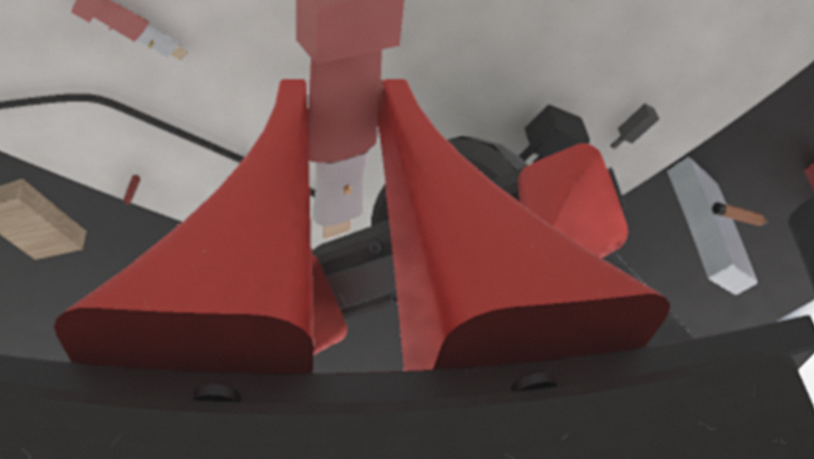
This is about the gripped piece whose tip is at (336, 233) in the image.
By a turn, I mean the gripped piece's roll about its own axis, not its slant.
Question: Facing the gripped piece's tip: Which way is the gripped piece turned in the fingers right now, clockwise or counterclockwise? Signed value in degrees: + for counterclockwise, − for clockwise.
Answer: -23
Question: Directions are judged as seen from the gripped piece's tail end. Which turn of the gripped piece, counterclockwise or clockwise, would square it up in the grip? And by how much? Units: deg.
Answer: 23 degrees clockwise
